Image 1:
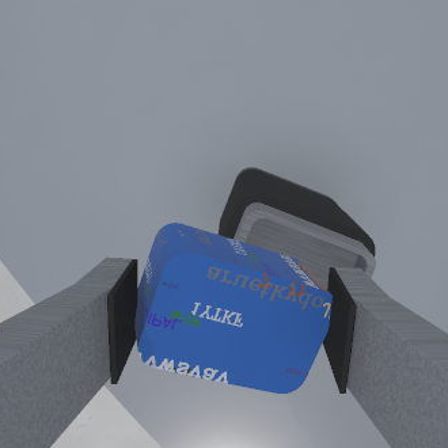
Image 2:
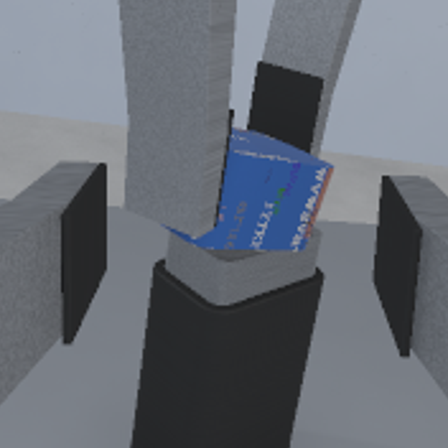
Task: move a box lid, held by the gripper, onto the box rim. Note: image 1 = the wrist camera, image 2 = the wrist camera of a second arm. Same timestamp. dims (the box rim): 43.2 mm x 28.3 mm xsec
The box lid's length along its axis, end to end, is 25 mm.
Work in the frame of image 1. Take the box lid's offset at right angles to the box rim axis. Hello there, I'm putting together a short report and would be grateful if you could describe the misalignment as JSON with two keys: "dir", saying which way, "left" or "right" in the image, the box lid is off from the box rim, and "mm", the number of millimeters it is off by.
{"dir": "left", "mm": 23.7}

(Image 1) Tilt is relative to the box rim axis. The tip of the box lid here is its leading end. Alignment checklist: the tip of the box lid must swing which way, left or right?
right

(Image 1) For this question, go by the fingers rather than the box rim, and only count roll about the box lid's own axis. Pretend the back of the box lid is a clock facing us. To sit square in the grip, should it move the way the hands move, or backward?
It should move backward, 19°.

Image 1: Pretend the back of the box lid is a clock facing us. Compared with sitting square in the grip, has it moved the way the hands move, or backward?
It has moved the way the hands move, 19°.

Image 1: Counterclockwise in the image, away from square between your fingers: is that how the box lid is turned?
No

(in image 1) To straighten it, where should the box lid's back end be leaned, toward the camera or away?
It should be leaned toward the camera.
